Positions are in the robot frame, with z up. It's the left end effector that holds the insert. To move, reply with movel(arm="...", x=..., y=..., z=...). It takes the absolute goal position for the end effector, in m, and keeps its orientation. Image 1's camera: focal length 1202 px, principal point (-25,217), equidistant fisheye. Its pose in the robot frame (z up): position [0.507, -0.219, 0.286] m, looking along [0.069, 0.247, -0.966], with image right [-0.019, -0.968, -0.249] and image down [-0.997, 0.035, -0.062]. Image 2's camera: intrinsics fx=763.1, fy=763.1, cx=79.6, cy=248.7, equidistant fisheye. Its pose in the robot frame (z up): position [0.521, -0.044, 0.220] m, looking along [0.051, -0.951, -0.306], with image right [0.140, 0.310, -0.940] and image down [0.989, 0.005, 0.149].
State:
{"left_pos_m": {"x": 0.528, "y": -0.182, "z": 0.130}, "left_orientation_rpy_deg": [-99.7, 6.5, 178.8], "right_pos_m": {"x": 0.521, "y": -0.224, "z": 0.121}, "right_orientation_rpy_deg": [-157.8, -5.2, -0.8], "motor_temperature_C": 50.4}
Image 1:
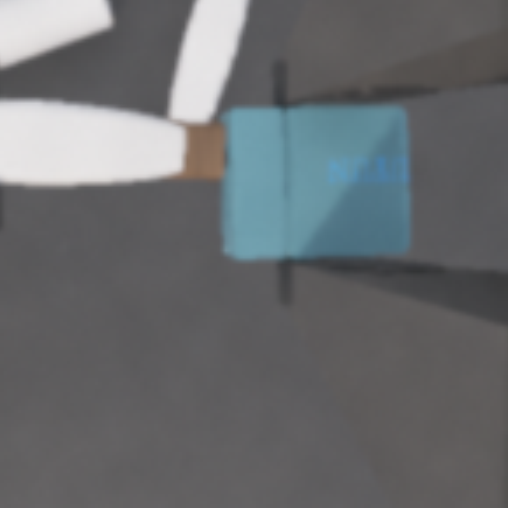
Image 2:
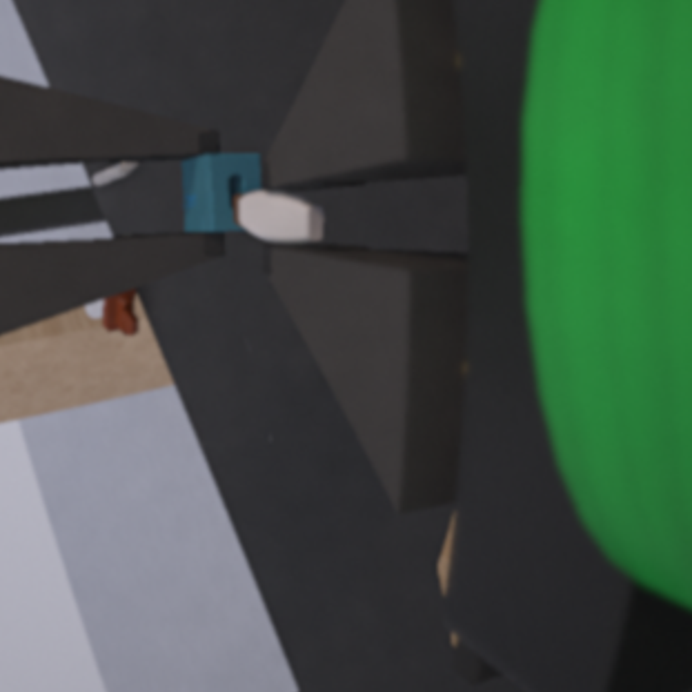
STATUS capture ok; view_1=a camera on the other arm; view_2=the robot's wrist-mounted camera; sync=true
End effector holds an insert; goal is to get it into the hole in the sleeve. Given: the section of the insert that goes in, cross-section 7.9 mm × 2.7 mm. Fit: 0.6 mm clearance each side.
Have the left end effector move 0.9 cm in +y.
movel(arm="left", x=0.528, y=-0.173, z=0.130)
